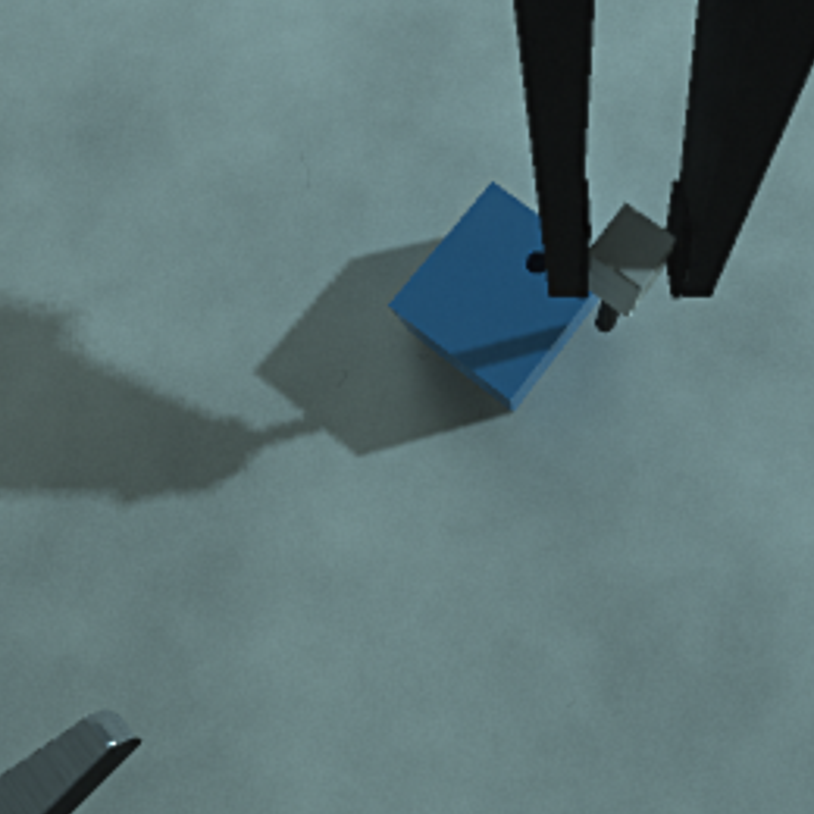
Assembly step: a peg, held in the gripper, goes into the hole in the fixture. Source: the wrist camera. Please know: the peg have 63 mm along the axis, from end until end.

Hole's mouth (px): x=536, y=262
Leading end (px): x=605, y=322
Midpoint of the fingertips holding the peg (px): x=626, y=272
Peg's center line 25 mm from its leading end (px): x=613, y=299
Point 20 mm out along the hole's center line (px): x=537, y=238
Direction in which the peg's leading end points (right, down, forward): [0.00, 0.26, 0.96]
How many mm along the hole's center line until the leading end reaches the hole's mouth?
Hard to tell at this size: roughly 0 to 16 mm. A closer look would help.
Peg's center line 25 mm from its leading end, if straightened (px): x=616, y=299
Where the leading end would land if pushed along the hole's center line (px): x=604, y=323
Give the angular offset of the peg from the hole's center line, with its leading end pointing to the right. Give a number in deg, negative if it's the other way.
1
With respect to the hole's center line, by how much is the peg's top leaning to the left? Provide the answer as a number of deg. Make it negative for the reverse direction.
1
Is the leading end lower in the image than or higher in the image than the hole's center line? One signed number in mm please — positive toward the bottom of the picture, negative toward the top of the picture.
15.2
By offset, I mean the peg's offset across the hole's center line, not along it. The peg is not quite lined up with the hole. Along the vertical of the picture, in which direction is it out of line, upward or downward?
Downward
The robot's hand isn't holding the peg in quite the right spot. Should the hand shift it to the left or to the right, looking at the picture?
It should shift it to the left.
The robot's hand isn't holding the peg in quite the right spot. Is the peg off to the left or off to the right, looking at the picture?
It's off to the right.
